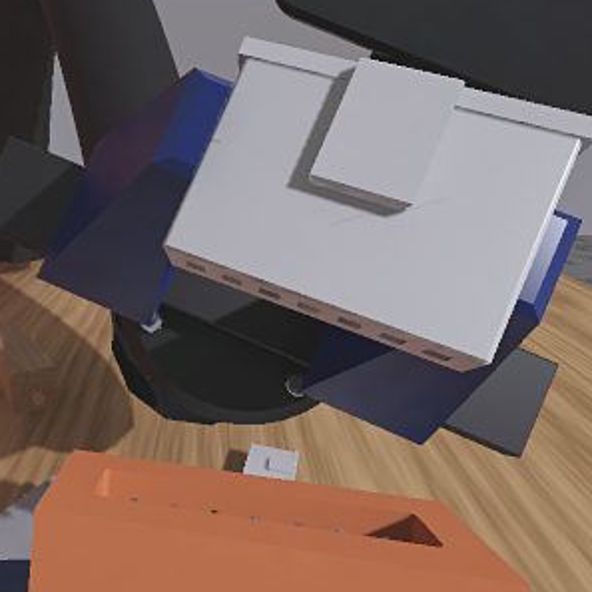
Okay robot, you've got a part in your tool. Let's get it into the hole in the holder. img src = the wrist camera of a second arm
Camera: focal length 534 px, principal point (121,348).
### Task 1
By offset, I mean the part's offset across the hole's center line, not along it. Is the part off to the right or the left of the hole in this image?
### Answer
The right
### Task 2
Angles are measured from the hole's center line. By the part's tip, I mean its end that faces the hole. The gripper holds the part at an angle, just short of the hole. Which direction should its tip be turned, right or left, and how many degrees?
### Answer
Right, 14.1 degrees
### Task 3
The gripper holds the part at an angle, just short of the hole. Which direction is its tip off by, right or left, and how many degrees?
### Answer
Left, 14.1 degrees
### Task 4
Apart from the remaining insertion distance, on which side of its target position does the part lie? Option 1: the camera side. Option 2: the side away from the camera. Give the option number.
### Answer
2
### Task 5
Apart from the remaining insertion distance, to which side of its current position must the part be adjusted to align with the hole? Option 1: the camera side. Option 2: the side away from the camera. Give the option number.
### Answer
1
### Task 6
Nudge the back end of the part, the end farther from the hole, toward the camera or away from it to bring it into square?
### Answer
Toward the camera
